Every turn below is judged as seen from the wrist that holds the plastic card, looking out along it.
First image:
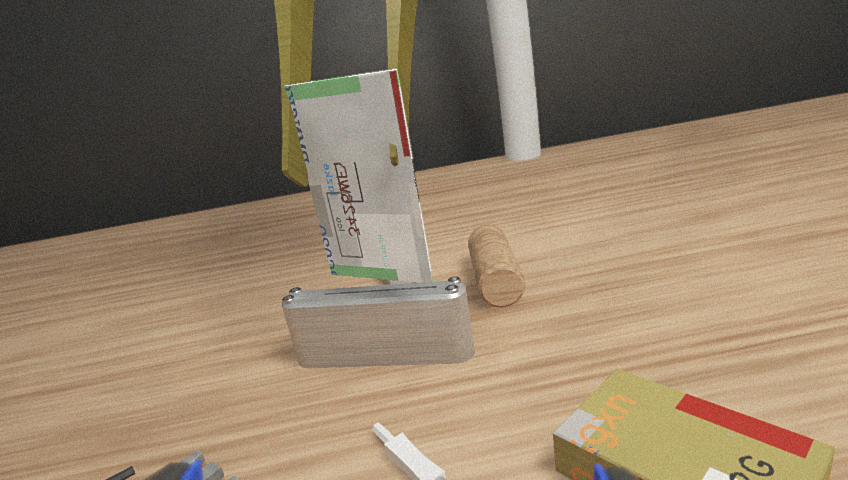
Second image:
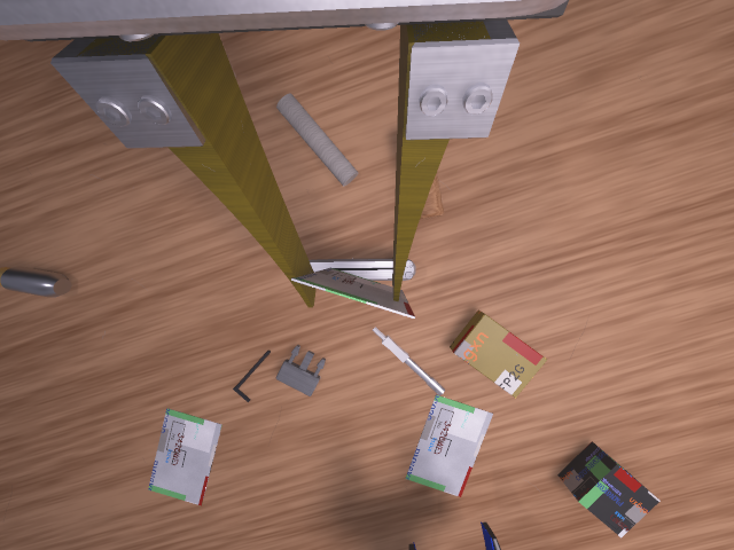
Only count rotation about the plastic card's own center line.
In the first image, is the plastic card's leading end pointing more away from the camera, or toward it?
Away
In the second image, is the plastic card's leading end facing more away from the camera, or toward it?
Away
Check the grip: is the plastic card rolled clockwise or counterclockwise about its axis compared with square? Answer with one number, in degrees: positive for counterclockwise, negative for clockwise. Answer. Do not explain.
-18.1
